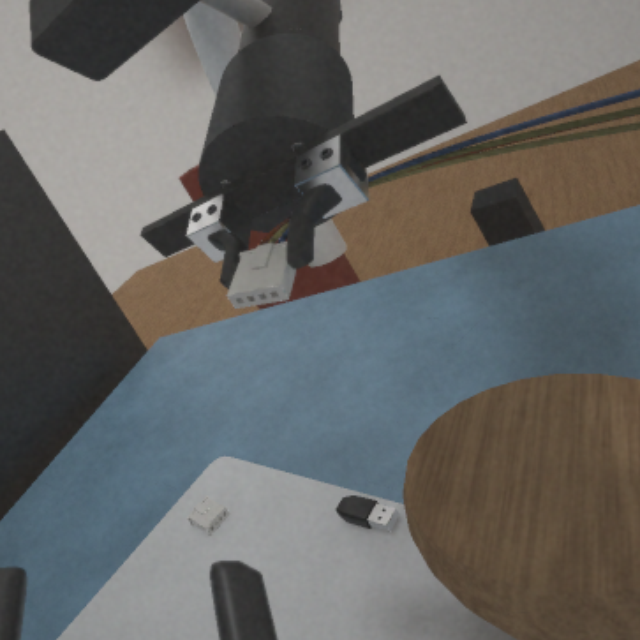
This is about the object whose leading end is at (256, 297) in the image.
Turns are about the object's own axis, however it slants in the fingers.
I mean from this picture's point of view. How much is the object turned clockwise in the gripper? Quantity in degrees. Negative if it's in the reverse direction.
8
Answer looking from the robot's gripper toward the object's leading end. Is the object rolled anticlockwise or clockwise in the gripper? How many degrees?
8° anticlockwise
